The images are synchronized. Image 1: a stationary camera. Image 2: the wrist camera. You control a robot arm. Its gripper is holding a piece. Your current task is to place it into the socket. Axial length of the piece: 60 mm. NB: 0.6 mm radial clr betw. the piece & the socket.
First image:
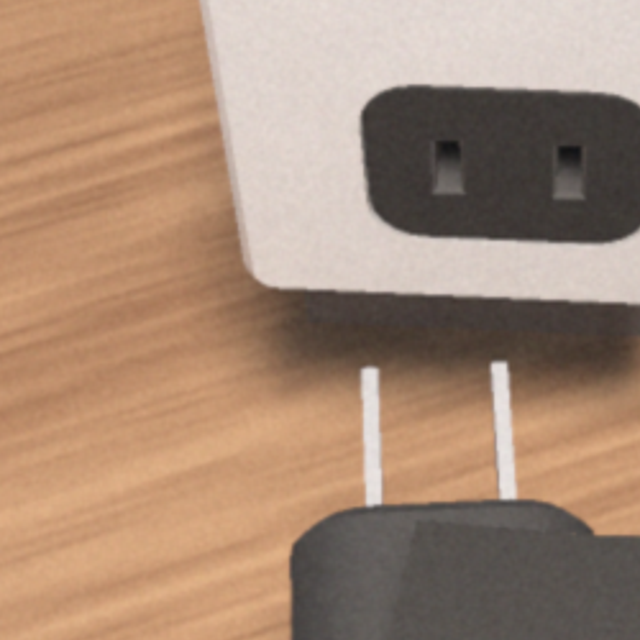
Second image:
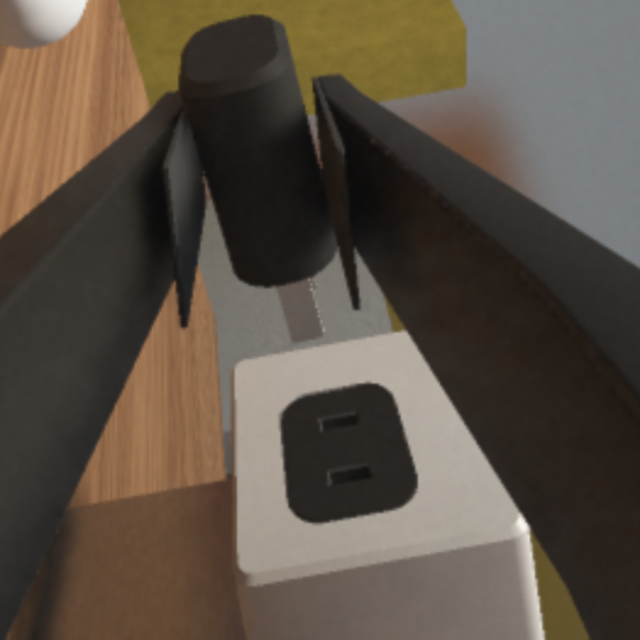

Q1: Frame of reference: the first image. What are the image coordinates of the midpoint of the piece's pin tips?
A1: (434, 379)

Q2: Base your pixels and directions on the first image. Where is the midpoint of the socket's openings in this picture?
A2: (508, 170)

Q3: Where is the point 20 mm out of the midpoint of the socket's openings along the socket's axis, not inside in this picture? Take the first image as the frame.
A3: (496, 322)

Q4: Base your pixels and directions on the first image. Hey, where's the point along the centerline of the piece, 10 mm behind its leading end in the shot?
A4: (439, 467)

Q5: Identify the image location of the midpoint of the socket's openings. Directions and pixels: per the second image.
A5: (344, 446)

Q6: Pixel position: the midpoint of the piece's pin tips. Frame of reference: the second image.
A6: (304, 313)

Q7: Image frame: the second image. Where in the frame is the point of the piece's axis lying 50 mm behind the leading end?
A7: (244, 93)

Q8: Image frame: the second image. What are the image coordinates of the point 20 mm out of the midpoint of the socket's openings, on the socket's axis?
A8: (328, 354)

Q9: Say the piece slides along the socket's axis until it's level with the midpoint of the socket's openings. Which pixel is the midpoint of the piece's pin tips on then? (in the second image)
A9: (325, 425)

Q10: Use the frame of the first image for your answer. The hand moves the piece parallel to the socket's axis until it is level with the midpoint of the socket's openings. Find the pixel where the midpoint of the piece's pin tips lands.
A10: (453, 187)

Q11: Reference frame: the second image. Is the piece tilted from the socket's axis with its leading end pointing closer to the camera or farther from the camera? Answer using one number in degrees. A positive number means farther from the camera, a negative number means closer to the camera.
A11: 6.9

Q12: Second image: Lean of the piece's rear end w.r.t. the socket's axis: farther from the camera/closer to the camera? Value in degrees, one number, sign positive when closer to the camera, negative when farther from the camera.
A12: 6.9

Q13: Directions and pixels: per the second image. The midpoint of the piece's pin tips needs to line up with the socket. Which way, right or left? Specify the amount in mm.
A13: Right, 3 mm

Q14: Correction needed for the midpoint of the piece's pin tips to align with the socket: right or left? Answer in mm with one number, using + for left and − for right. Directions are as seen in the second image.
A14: -3

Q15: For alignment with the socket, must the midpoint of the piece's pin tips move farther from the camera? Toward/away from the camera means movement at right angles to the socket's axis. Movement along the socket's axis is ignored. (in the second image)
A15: No

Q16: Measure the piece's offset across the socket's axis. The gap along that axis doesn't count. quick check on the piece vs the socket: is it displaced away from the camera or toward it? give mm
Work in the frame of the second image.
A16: away from the camera, 6 mm

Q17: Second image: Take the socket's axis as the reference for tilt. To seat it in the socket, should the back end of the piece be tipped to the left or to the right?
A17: right

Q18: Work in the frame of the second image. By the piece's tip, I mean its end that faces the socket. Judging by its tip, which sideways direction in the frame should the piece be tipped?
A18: Left

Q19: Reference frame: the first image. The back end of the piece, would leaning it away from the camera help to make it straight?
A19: No

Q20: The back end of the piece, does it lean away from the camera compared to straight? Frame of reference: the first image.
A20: Yes
